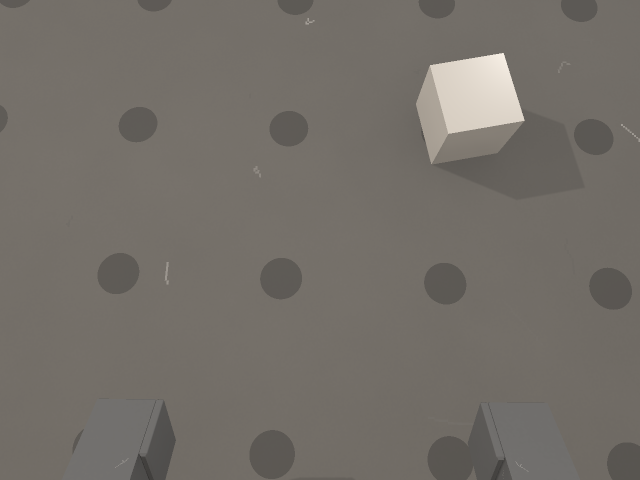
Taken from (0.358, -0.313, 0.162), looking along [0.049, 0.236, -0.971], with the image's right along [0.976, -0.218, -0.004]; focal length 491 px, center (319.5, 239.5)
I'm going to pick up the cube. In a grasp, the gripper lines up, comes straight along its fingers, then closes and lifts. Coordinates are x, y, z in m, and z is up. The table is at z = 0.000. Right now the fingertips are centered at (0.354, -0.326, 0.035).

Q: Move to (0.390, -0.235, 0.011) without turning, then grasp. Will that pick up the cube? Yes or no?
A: No

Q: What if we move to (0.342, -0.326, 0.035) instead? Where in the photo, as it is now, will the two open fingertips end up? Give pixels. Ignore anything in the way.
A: (121, 431) and (425, 433)
